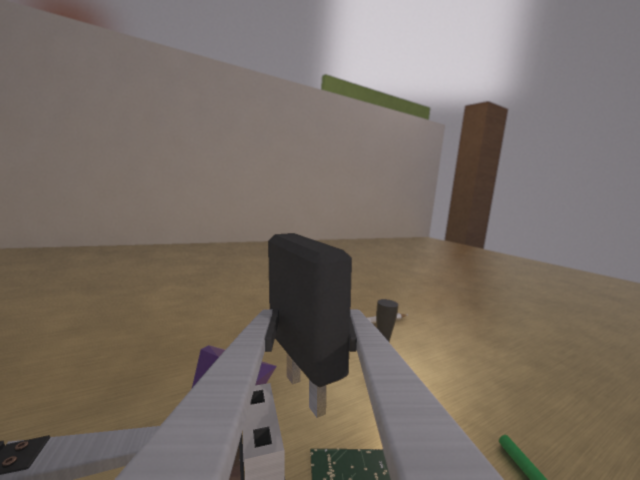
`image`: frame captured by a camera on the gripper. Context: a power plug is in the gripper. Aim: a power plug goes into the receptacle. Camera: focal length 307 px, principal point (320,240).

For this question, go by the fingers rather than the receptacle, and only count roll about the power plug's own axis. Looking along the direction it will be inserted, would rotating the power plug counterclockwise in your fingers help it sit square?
No
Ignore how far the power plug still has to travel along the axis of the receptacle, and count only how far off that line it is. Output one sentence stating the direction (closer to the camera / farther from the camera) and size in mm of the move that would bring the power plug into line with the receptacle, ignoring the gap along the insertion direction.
Move it 3.1 mm closer to the camera.
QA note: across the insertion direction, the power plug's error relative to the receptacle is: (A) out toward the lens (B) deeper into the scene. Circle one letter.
B
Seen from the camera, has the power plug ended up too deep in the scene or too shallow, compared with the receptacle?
Too deep
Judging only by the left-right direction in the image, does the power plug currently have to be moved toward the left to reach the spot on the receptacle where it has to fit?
Yes
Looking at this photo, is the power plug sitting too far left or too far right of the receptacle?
It's sitting too far right.
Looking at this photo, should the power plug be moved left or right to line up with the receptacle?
It should be moved left.
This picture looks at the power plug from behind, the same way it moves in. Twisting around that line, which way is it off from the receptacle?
Counterclockwise.
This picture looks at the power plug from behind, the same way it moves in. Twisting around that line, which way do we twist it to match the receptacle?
Clockwise.
